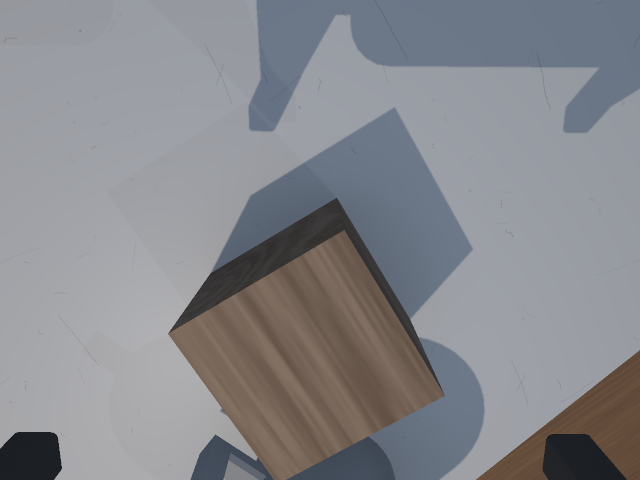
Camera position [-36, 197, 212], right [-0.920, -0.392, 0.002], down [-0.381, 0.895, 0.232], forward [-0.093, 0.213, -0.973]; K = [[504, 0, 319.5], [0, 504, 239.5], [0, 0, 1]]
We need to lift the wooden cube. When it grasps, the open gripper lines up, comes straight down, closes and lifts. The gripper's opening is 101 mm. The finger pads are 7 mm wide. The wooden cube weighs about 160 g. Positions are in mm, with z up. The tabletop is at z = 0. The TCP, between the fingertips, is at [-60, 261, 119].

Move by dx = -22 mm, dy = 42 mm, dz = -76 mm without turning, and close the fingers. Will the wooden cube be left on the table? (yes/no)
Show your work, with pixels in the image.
Open fingertips: [186, 433] and [453, 434]
Their height above the table: 43 mm
Way in: clear.
The fingers overlap it by 21 mm from their tips.
They meet a corner or a slope.
That's too steep for friction to hold.
Answer: yes

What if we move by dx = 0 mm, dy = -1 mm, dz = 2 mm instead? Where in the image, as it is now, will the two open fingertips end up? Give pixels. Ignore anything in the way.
[58, 451] and [549, 453]

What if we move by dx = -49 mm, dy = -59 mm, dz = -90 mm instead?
[356, 209] and [631, 211]
